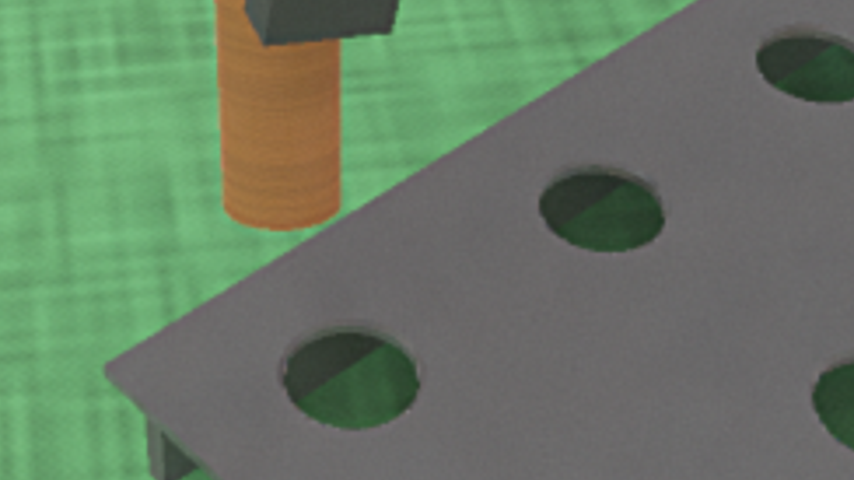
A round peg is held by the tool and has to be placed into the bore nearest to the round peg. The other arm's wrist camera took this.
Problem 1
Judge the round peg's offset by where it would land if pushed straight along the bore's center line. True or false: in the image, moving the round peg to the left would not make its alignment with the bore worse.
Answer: False
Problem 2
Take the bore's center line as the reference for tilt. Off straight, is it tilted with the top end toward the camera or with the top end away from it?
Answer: Top away
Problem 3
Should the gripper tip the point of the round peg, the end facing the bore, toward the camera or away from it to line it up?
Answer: Away from it
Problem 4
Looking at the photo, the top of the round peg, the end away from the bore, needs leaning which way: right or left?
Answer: right
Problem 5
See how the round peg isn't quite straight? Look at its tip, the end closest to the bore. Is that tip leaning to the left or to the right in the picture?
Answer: Right
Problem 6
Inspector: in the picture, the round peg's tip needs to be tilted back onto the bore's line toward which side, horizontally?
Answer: Left
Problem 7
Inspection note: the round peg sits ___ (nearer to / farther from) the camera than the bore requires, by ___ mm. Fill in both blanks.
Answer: Farther from, 7 mm
